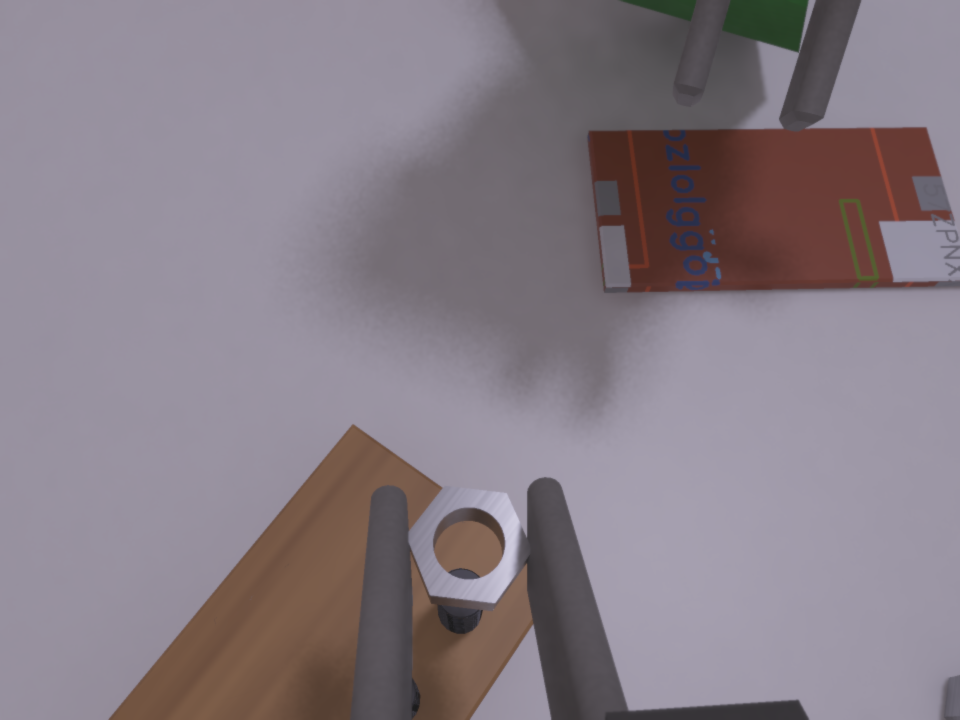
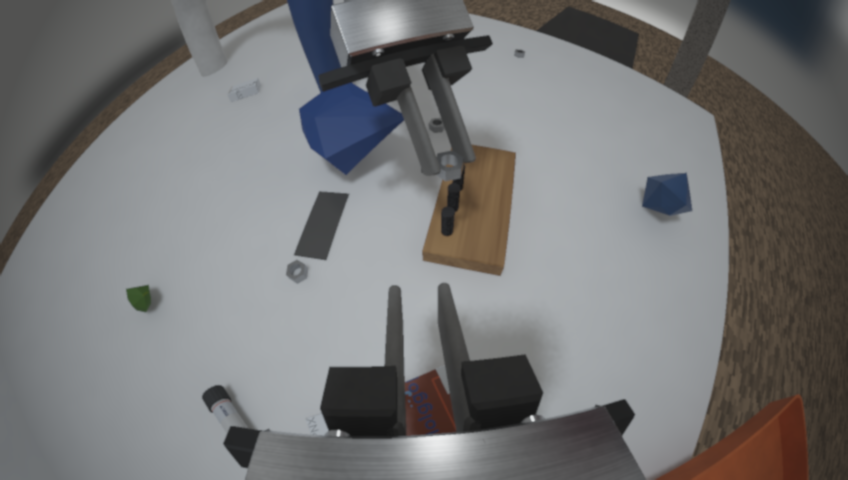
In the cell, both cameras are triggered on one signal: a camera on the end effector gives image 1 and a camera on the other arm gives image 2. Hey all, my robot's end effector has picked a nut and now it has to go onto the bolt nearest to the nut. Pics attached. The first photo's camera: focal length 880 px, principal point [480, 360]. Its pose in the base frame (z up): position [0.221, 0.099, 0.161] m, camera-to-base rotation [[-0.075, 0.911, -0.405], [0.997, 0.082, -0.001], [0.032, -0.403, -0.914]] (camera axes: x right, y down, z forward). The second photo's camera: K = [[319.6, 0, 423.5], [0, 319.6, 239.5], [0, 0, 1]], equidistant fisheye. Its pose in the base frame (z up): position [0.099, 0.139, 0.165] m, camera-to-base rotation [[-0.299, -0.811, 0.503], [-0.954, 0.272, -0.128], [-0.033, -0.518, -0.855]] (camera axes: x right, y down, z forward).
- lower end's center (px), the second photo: [448, 170]
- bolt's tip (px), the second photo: [448, 211]
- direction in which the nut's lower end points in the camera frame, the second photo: [0.03, 0.52, 0.85]
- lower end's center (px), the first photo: [468, 554]
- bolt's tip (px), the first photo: [461, 592]
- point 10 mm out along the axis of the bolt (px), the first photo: [462, 581]
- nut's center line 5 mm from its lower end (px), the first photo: [468, 546]
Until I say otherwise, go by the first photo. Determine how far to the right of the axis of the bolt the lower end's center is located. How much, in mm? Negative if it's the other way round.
0
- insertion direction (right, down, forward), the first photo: [-0.03, 0.40, 0.91]
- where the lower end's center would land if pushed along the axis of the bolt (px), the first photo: [463, 596]
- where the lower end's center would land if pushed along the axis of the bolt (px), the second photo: [447, 210]
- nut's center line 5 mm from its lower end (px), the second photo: [449, 163]
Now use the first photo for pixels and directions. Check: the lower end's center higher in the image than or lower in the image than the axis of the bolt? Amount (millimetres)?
1 mm lower
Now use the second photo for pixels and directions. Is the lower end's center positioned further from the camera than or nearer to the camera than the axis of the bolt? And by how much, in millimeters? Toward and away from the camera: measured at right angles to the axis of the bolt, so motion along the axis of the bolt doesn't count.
0 mm
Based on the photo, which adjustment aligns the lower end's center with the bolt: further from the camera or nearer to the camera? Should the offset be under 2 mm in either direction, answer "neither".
neither
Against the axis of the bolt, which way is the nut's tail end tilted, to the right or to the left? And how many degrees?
0°
